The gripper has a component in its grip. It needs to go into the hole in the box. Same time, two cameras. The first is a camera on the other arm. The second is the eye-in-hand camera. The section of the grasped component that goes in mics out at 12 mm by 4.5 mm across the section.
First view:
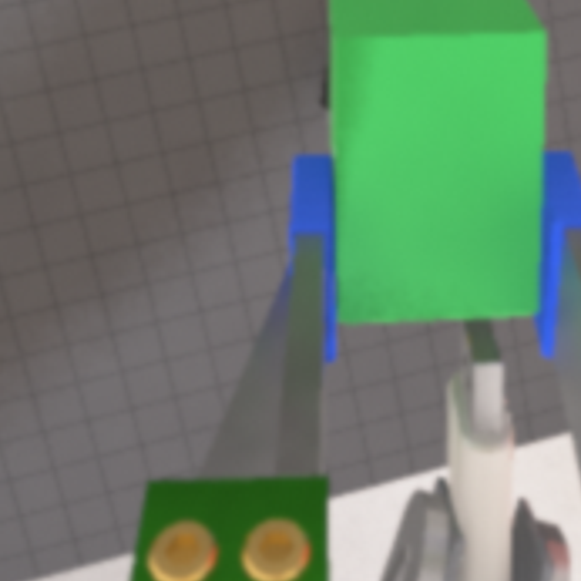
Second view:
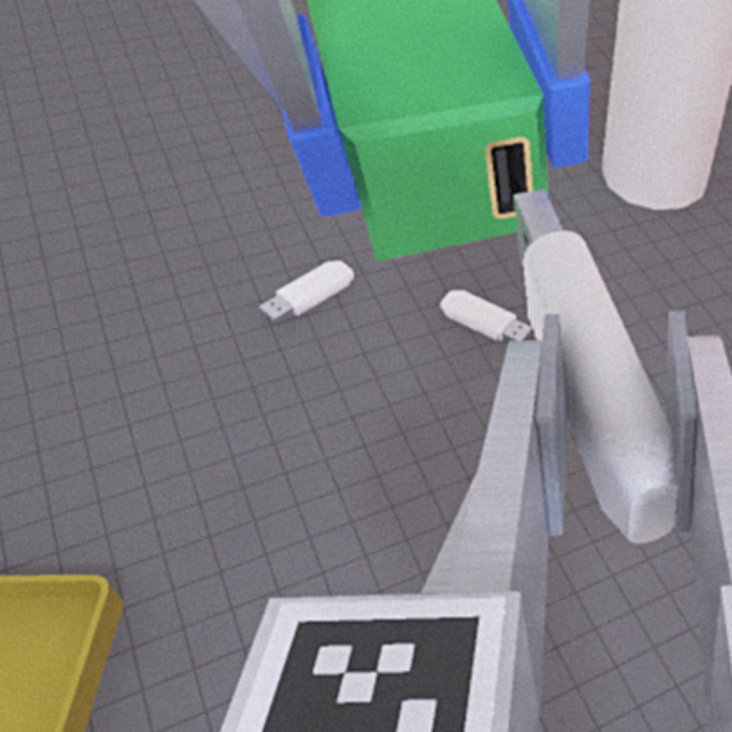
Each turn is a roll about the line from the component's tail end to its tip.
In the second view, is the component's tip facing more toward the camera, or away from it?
Away

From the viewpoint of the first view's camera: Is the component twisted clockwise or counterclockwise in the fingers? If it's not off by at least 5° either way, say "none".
none
